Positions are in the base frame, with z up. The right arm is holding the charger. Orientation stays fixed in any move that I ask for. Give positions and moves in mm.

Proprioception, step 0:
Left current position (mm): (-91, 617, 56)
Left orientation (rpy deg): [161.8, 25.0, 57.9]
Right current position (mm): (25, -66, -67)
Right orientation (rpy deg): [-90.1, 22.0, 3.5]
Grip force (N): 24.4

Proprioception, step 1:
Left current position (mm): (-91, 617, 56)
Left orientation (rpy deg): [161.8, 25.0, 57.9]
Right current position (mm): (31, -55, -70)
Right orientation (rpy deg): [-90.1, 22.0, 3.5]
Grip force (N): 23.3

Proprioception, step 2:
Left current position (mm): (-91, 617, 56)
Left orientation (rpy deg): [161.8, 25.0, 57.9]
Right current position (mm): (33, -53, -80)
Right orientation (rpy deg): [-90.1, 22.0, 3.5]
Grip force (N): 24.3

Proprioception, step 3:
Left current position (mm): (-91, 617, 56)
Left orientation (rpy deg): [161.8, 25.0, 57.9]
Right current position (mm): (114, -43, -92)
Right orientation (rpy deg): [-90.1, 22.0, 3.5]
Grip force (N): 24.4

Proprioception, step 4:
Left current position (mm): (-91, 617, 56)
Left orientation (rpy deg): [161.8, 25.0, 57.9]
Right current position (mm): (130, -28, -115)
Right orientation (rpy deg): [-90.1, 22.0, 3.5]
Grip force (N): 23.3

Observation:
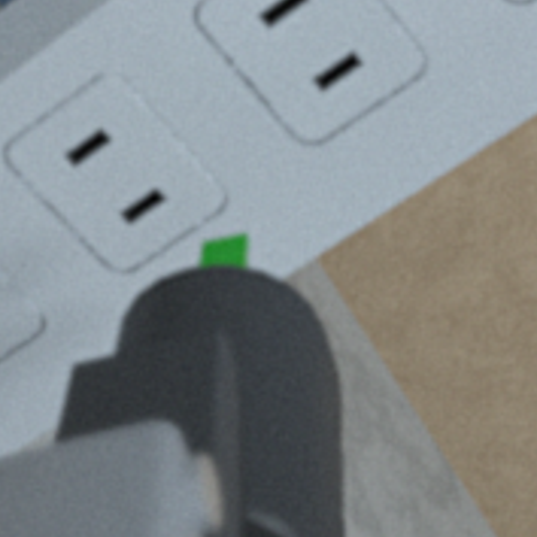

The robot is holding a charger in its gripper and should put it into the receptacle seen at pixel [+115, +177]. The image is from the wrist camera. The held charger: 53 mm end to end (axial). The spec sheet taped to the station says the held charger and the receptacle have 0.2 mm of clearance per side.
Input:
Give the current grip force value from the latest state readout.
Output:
23.3 N
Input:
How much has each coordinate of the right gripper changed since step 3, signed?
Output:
(16, 15, -23)
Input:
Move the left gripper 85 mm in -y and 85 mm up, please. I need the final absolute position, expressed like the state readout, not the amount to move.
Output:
(-91, 532, 141)
